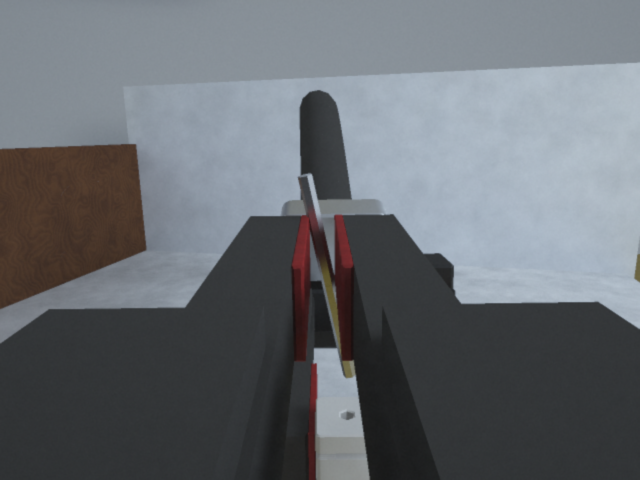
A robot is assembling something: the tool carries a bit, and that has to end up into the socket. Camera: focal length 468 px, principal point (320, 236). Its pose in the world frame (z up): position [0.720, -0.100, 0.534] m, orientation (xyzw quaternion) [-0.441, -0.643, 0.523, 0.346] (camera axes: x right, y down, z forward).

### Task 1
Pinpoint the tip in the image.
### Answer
(350, 375)
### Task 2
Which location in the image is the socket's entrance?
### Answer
(347, 414)
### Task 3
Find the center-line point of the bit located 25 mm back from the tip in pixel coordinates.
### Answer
(331, 292)
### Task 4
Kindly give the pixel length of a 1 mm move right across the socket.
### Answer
3.6
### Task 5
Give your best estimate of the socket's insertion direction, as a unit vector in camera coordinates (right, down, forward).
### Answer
[0.01, 0.97, 0.23]
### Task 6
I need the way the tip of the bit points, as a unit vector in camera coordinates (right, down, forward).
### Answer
[0.21, 0.95, 0.23]
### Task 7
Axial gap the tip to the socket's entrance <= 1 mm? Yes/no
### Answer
No
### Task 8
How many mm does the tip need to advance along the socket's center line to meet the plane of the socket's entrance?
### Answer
12 mm
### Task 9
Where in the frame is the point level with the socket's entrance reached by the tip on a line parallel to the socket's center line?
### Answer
(350, 412)
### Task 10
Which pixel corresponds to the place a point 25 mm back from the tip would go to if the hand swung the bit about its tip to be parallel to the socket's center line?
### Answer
(350, 290)
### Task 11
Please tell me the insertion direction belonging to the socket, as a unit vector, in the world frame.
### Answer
[-0.02, -0.01, -1.00]
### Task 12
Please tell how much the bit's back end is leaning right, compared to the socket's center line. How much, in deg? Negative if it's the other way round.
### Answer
-12
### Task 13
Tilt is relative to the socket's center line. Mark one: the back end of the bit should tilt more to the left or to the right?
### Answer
right
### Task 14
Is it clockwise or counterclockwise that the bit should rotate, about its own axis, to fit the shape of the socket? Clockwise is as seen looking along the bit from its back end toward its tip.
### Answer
Clockwise
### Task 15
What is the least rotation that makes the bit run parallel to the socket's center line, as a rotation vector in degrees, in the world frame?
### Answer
[-11, -4, 0]
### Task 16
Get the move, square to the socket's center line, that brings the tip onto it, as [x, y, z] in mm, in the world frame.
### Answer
[1.2, -0.5, 0.0]
